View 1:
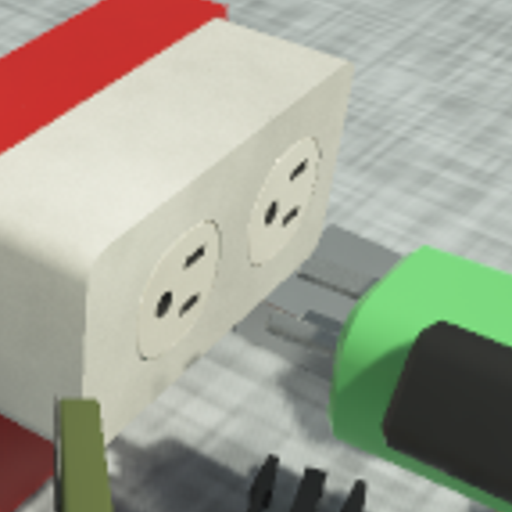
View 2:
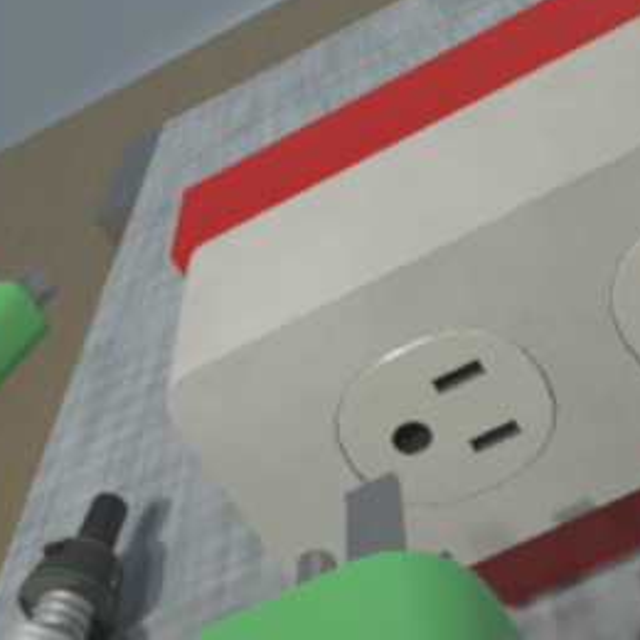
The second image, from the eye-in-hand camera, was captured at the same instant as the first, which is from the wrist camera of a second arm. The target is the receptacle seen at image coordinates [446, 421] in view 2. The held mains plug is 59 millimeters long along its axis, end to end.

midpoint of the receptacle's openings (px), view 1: (179, 291)
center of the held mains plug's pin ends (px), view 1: (288, 306)
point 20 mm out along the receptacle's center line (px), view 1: (258, 327)
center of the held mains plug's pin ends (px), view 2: (361, 541)
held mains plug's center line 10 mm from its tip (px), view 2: (363, 618)
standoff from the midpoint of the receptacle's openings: 2.96 cm
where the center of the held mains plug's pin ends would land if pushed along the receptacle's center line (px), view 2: (343, 373)
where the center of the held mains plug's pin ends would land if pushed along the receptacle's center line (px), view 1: (161, 250)

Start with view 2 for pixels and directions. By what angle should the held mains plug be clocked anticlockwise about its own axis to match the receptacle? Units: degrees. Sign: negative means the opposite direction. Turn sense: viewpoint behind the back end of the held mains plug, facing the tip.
-1.4

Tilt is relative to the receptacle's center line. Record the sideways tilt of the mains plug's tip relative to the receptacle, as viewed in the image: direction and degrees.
Right, 3.0°

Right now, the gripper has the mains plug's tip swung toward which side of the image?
Right

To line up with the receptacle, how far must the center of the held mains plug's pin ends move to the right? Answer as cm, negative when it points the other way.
+1.38

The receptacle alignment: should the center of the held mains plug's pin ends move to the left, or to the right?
right

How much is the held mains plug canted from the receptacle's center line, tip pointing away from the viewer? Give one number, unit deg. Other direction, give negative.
+3.1

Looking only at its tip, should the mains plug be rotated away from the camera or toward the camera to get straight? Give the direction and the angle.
Toward the camera, 3.1°

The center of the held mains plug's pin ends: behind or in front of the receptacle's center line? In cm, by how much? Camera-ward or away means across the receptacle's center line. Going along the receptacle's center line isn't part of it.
1.19 cm in front

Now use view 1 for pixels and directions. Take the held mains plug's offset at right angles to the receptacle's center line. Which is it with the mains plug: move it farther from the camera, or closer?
Move it farther from the camera, 17.1 mm.

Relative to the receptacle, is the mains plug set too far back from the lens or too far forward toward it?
Too far forward toward the lens, 17.1 mm.

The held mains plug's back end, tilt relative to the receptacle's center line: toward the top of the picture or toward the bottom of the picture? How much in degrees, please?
1.9° up

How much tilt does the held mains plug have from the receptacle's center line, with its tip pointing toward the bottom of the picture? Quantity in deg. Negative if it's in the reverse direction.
+1.9
